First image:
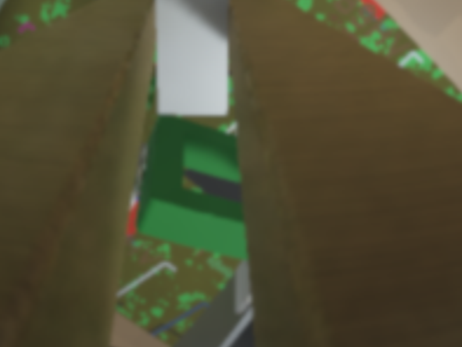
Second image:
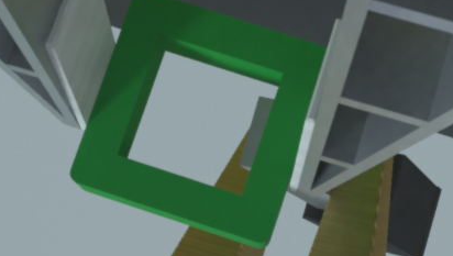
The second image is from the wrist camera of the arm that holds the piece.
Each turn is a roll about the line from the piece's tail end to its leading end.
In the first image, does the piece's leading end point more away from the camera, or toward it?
Toward
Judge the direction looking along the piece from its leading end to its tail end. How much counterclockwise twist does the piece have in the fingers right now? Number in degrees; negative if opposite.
+2
